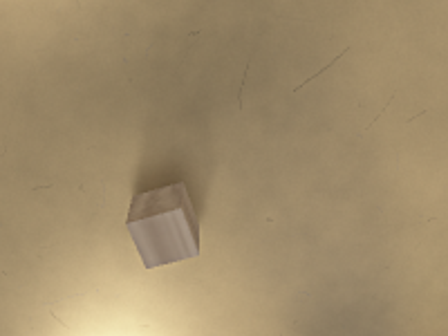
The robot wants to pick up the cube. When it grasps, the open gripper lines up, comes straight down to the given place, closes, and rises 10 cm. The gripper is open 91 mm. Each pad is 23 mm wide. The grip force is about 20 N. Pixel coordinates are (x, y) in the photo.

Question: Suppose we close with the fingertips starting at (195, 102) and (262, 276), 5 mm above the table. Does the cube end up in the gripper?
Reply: No.
